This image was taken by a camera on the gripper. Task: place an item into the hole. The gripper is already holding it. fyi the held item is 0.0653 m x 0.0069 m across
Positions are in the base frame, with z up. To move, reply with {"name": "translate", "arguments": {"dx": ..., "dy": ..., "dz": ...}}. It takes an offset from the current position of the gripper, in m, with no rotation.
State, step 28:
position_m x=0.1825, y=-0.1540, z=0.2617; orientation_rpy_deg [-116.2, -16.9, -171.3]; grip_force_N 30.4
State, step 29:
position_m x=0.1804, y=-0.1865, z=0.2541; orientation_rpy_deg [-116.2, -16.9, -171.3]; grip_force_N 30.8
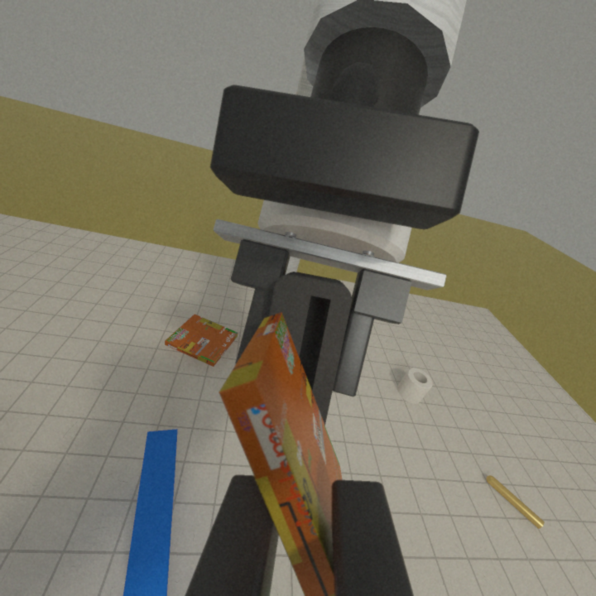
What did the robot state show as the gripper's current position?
x=0.1804, y=-0.1865, z=0.2541
